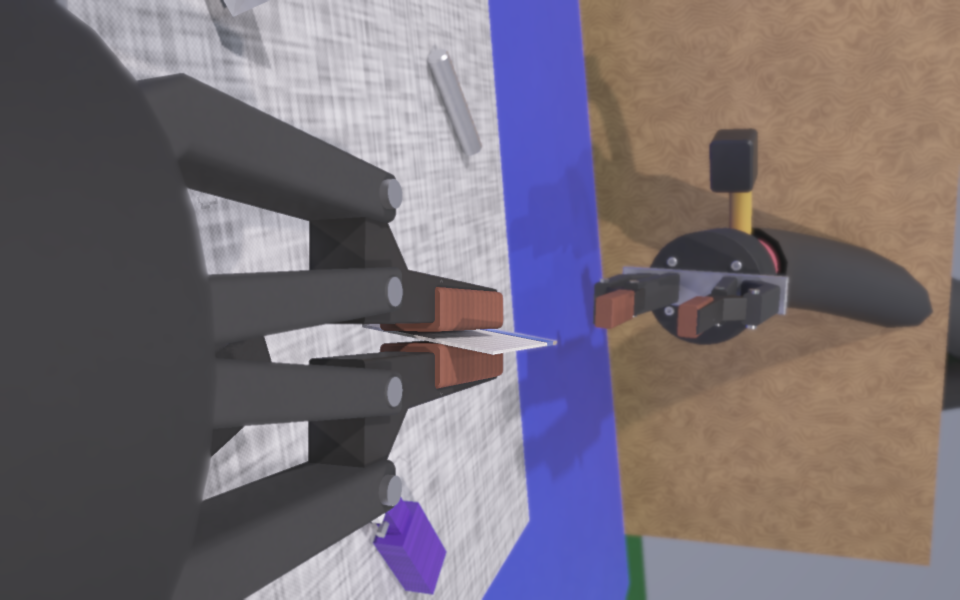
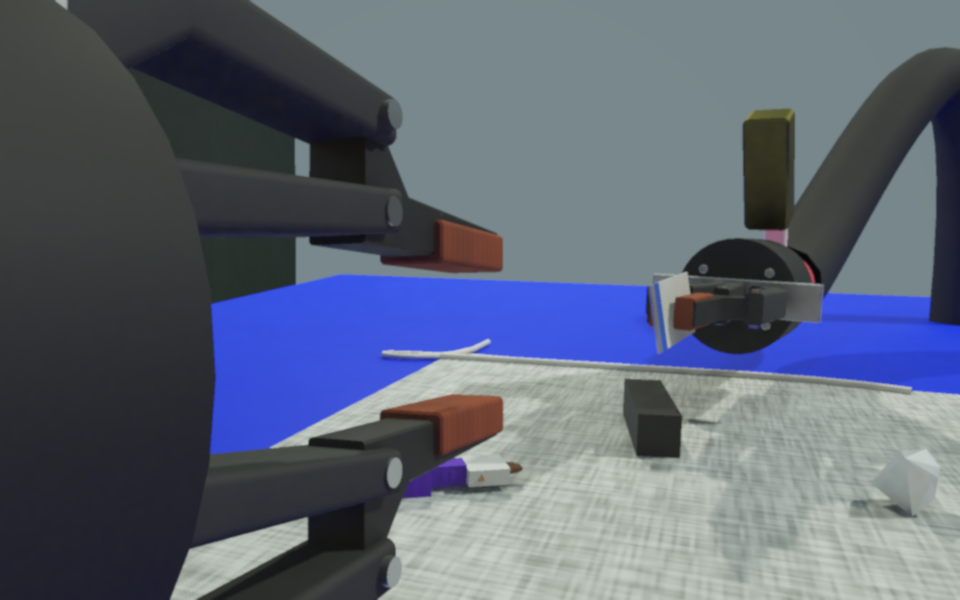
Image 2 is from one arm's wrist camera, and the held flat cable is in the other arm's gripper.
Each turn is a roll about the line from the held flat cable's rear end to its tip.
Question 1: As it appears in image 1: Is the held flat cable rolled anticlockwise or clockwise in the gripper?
clockwise
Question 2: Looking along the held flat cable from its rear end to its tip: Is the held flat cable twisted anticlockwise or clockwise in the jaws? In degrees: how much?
clockwise, 10.2°
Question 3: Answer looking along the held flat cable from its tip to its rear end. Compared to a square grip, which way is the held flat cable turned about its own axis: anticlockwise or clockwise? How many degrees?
anticlockwise, 10.2°
